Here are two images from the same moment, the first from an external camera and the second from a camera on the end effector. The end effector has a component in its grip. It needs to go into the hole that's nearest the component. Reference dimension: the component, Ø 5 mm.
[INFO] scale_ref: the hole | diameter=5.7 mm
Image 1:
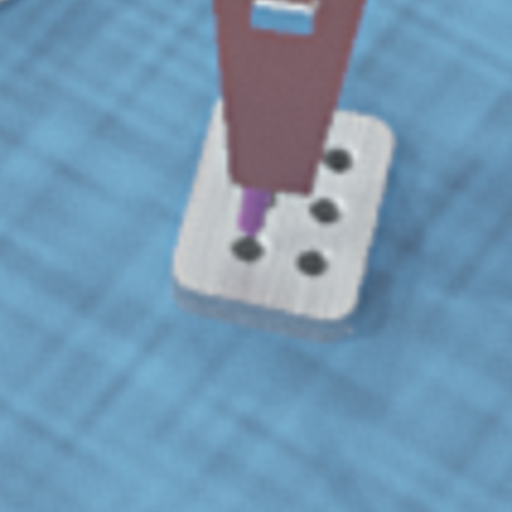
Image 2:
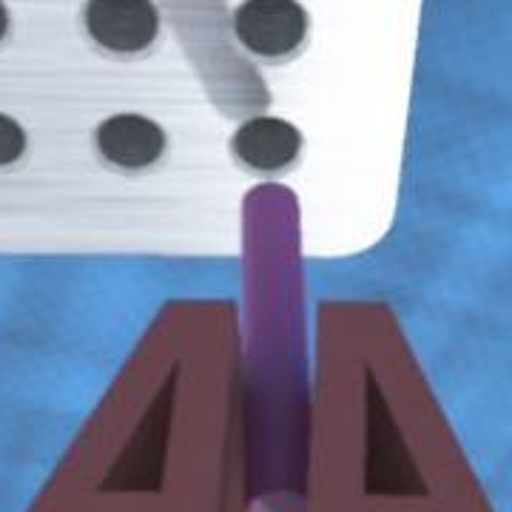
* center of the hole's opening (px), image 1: [248, 247]
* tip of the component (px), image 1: [250, 225]
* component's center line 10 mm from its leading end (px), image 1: [256, 193]
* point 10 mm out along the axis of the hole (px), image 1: [252, 215]
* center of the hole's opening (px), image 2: [267, 148]
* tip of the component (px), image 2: [270, 202]
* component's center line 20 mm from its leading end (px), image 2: [276, 377]
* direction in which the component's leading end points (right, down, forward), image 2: [-0.07, -0.78, 0.63]
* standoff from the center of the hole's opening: 7 mm
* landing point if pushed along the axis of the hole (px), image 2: [267, 150]
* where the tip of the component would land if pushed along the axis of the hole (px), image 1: [247, 246]

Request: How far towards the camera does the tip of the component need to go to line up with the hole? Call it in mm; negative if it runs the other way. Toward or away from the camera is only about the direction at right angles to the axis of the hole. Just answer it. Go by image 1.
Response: 0

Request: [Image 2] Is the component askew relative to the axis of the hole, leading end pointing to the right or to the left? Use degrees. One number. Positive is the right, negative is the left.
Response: +1
